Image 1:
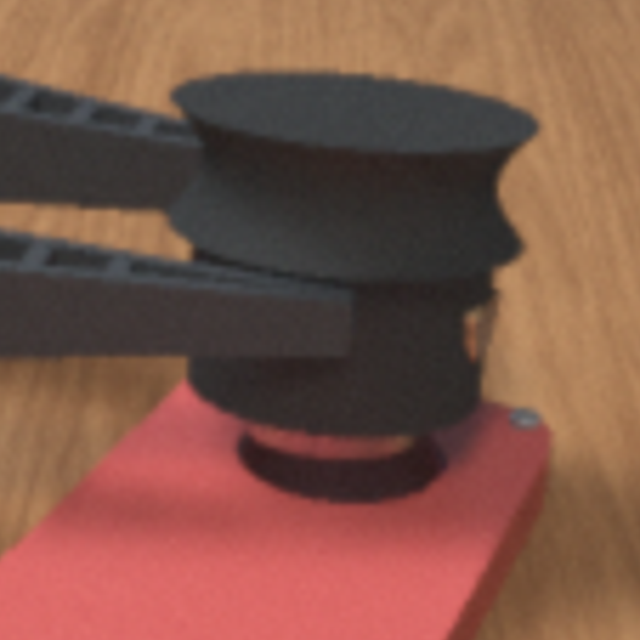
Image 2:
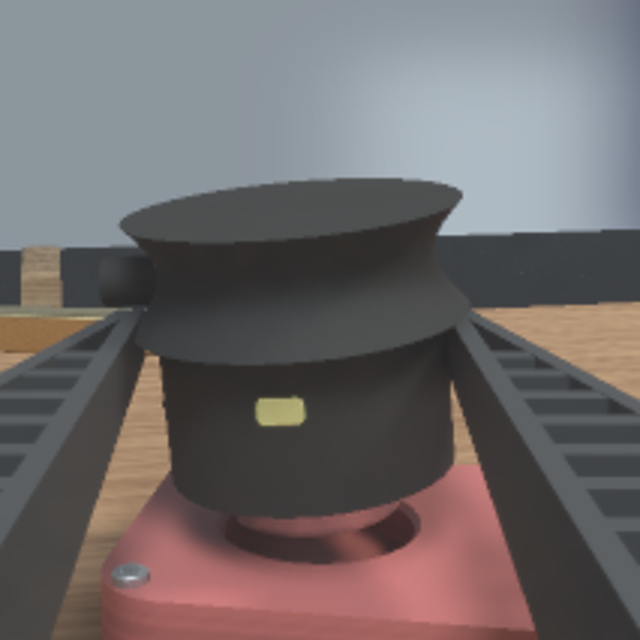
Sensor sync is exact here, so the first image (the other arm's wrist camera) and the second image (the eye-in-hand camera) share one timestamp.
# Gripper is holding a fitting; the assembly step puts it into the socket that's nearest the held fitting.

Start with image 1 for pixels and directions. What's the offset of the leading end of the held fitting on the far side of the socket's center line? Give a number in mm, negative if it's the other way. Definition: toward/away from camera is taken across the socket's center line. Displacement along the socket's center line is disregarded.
1

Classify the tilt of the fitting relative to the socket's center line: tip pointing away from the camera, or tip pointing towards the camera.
Towards

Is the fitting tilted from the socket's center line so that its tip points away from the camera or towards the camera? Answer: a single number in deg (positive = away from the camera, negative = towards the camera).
-5
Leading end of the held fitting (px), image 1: (329, 426)
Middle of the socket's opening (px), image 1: (341, 453)
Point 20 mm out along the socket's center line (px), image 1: (351, 325)
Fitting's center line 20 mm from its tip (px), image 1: (340, 292)
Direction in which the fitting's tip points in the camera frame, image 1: [-0.08, 0.87, 0.50]
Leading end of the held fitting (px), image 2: (316, 501)
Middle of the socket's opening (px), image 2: (319, 520)
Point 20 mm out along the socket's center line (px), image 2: (319, 394)
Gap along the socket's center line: 4 mm
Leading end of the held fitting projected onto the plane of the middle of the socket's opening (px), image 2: (316, 526)
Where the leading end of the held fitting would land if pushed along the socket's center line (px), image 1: (328, 450)
